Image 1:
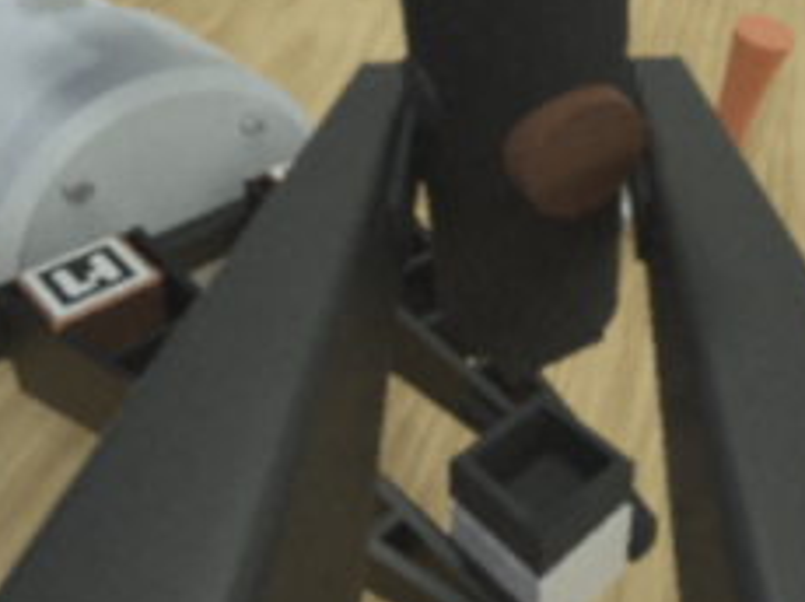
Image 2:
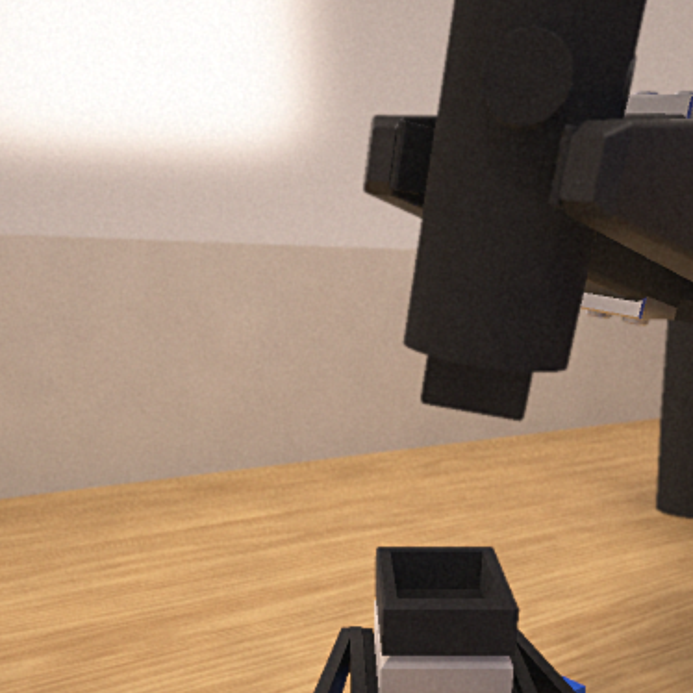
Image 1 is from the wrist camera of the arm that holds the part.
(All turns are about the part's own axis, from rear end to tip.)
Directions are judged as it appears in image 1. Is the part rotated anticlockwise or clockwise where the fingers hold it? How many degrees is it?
anticlockwise, 29°
